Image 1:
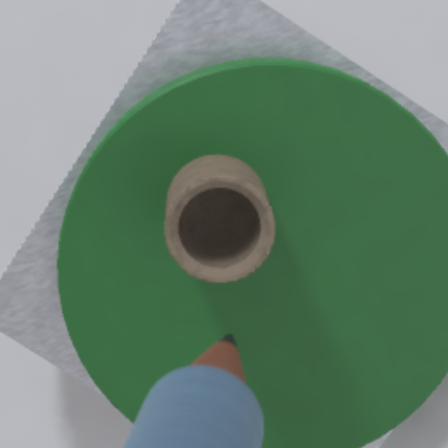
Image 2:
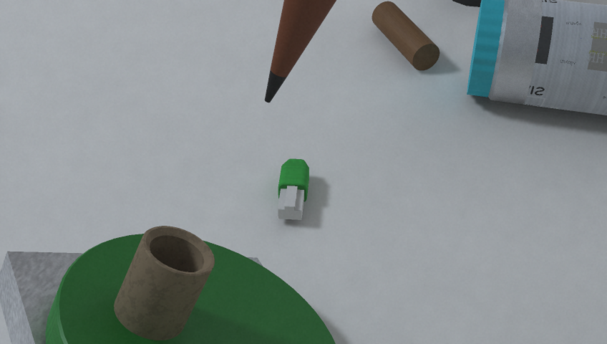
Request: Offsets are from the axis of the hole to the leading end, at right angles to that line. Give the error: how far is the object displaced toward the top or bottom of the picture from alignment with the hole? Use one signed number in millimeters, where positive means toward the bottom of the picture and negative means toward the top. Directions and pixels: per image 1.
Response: +5.8 mm

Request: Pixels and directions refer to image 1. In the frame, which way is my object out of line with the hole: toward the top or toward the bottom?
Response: bottom

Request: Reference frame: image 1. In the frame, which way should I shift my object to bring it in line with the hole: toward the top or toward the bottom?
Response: top

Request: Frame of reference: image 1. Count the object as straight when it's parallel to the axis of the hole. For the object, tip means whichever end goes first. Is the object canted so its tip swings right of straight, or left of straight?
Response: Right
